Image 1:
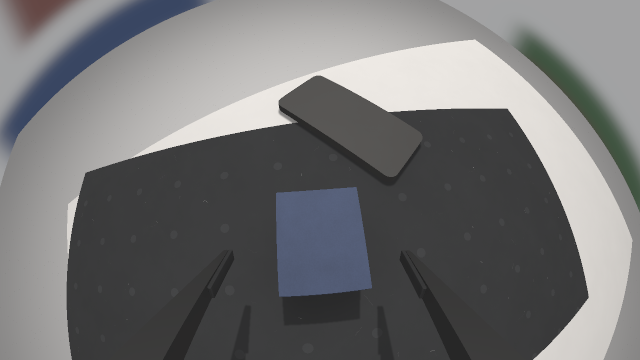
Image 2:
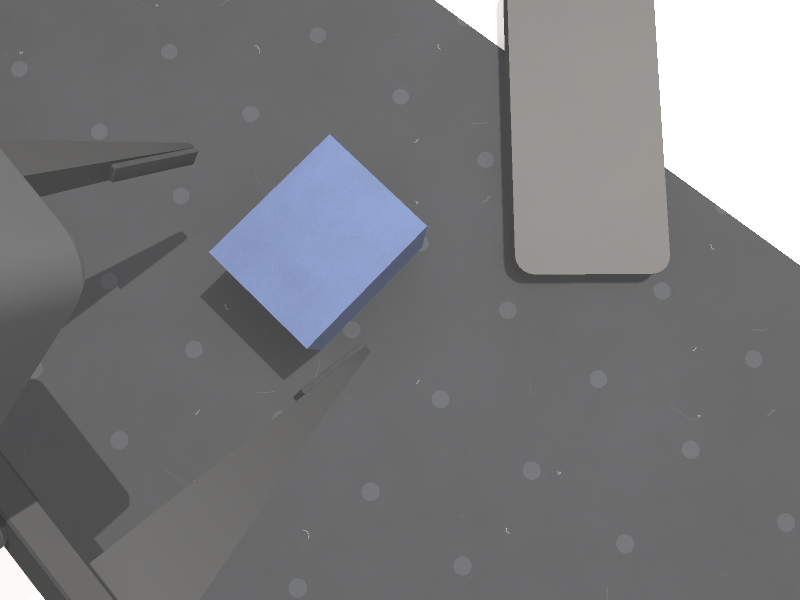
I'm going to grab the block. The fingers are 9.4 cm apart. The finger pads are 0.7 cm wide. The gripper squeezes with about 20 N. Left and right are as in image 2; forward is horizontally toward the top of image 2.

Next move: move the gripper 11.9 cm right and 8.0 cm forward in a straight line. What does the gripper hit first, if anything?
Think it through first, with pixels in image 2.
Path of the gripper's tip: [276, 249] to [587, 48]
Height above the table: 5.8 cm to 5.8 cm
Nothing is in the way.
Answer: Nothing
